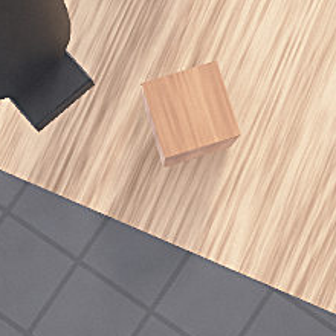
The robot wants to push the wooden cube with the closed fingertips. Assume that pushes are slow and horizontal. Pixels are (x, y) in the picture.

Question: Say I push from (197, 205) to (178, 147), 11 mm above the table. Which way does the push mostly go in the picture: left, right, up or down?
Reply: up

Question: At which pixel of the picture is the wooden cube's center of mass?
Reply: (188, 117)

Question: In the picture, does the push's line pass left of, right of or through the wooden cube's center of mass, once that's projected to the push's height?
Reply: Left of it

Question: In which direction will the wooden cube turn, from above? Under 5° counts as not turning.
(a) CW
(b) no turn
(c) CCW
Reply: a
